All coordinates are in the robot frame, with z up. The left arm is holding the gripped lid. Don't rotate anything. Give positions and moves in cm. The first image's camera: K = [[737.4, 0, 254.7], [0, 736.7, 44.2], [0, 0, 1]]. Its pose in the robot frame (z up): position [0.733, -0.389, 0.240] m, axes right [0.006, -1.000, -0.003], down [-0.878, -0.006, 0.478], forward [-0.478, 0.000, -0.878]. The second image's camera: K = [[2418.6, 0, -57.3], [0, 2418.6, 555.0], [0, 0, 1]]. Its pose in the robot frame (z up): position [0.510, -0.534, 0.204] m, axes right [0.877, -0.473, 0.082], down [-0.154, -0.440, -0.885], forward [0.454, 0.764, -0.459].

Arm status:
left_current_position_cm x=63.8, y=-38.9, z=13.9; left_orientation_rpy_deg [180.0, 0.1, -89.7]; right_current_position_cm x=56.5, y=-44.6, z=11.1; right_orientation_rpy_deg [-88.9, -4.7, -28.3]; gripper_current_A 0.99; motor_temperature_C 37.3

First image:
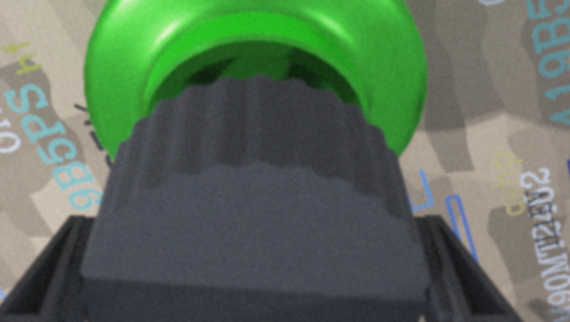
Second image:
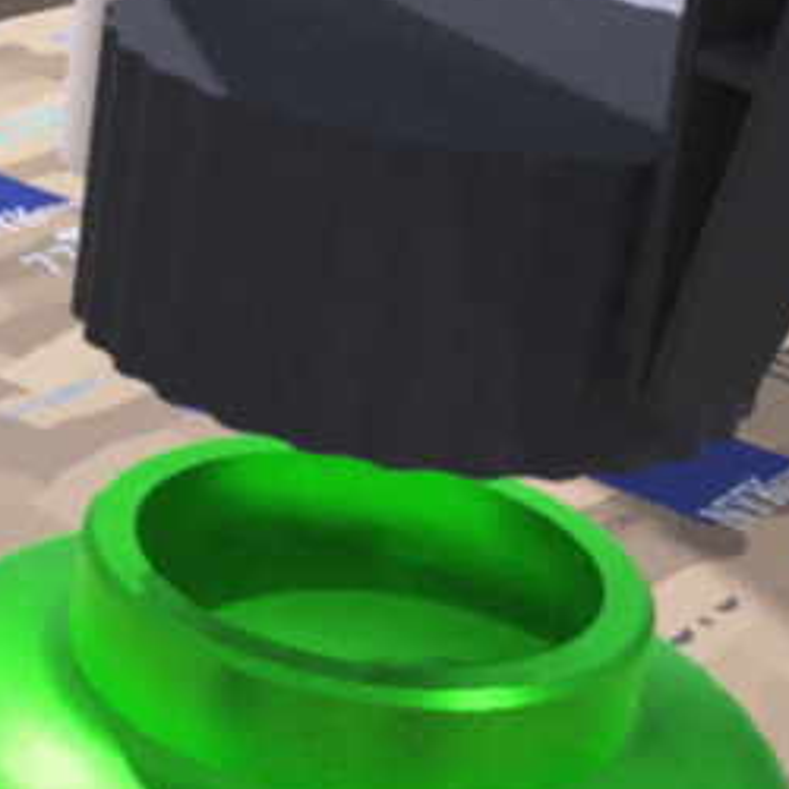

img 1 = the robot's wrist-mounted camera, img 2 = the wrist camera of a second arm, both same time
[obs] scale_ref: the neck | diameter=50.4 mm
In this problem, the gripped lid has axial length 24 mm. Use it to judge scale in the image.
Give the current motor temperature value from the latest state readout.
37.3 C
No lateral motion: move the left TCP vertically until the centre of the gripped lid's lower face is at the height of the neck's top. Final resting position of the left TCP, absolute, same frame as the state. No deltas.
x=63.8, y=-38.9, z=11.9
